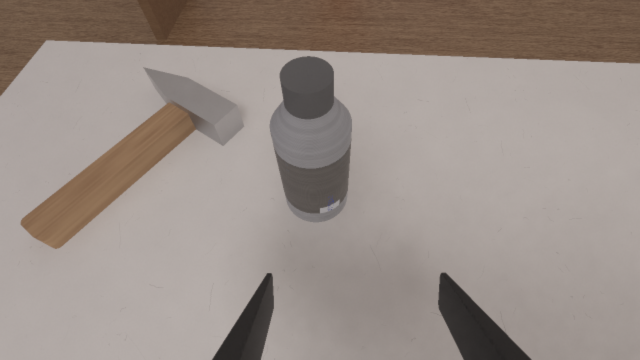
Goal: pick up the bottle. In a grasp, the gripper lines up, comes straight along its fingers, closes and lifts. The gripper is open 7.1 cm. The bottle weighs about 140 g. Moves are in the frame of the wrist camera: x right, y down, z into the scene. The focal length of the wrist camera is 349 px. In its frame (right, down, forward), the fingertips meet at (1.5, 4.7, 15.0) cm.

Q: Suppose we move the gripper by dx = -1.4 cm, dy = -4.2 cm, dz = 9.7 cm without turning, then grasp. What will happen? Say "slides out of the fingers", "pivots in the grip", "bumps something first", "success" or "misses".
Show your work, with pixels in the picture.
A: Open fingertips: (272, 188) and (372, 187)
Their height above the table: 3.3 cm
Way in: clear.
The fingers overlap it by 2.4 cm from their tips.
Width at the pads: 4.5 cm
Once gripped, the pads press on it about 25° from head-on.
Weight: about 140 g
Center of mass: (313, 156)
The pads can hold that.
Answer: success
